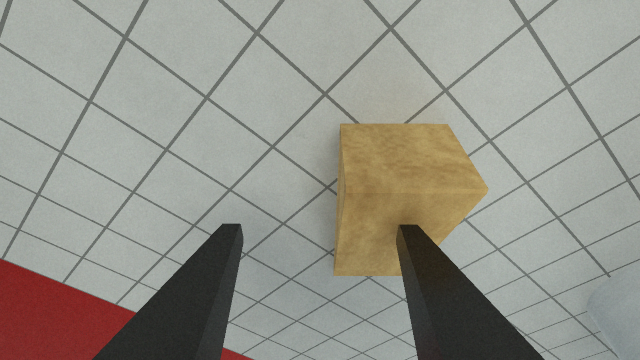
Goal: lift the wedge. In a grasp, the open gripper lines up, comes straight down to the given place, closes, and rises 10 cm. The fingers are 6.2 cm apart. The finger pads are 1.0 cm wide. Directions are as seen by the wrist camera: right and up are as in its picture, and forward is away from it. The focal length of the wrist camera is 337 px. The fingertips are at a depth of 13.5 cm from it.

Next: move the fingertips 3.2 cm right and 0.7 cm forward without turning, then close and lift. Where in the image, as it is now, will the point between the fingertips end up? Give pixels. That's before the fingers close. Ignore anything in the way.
(395, 230)

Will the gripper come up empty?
No.

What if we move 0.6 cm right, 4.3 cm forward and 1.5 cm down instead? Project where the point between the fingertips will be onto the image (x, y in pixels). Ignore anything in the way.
(330, 247)

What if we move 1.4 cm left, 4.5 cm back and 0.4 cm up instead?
(269, 241)

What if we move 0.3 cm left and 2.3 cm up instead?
(312, 175)

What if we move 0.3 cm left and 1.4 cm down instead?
(311, 267)

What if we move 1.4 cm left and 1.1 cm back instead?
(281, 236)
